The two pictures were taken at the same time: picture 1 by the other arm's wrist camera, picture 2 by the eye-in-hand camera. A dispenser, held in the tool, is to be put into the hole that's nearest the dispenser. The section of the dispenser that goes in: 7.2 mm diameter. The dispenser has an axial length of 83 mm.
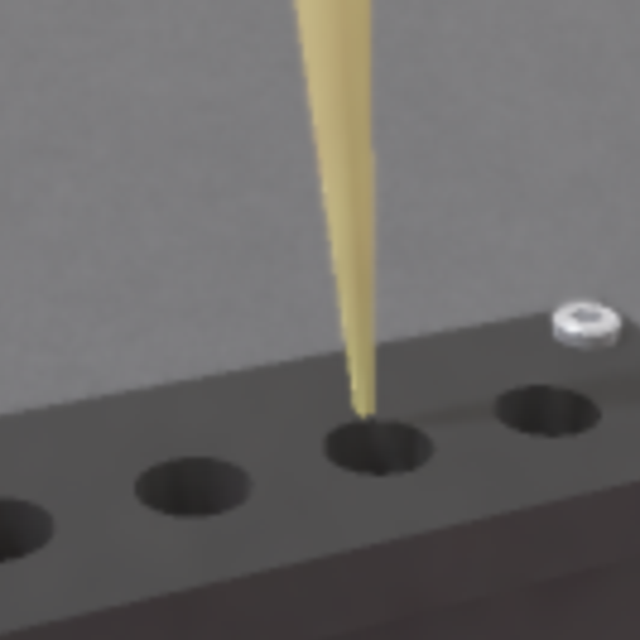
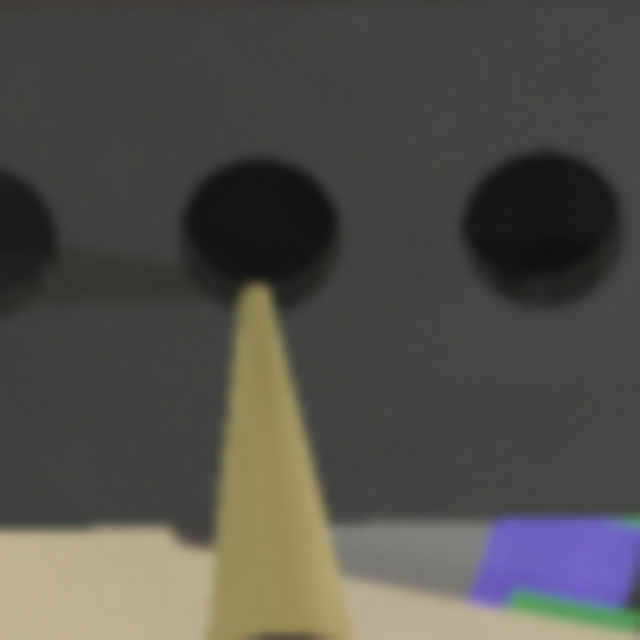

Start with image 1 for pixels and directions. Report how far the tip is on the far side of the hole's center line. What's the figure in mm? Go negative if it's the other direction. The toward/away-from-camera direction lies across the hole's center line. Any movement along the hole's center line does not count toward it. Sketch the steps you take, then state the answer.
Image 1: tip at (364, 411), hole at (378, 446)
Image 2: tip at (255, 298), hole at (259, 236)
Let g be the gap along the axis, d the offset away from image 1's camera, and s the offset to the right in image 1
s ≈ -1.1 mm
In image 1 it looks 2.8 mm out along the axis: 0.87 g + 0.49 d = 2.8
In image 2 it looks 3.4 mm out along the axis: 0.23 g + 0.91 d - 0.36 s = 3.4
Solving: g = 1.6 mm, d = 2.9 mm
=> 2.9
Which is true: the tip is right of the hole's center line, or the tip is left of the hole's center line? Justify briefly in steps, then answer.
Tip at (364, 411), hole at (378, 446)
Gap along the axis ≈ 1.5 mm
Pushed straight in, it lands at (364, 428)
Its miss has a component of 14.2 px left
Scale that way ≈ 12.58 px/mm
Offset = 14.2 / 12.58 = 1.1 mm
=> left
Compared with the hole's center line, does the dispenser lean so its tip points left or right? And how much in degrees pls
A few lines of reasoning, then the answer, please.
Tip at (364, 411)
30 mm back along its center line: (335, 25)
If it were straight, that would be at (373, 35)
The difference has a component of 39.1 px left
At about 14.03 px/mm, that's 39.1 / 14.03 = 2.8 mm
Its back end leans asin(2.8 / 30) = 5° that way, so its tip points right
=> right, 5 degrees
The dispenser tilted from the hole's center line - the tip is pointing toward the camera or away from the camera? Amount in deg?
toward, 6 degrees
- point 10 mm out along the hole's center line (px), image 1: (381, 331)
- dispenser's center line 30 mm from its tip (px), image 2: (271, 537)
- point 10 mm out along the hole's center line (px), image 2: (257, 280)
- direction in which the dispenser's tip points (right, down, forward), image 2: [-0.04, -0.31, 0.95]
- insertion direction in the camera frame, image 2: [0.00, -0.18, 0.98]
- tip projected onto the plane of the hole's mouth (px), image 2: (255, 291)
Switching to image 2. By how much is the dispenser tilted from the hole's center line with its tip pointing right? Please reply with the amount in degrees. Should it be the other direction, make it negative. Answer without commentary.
-2
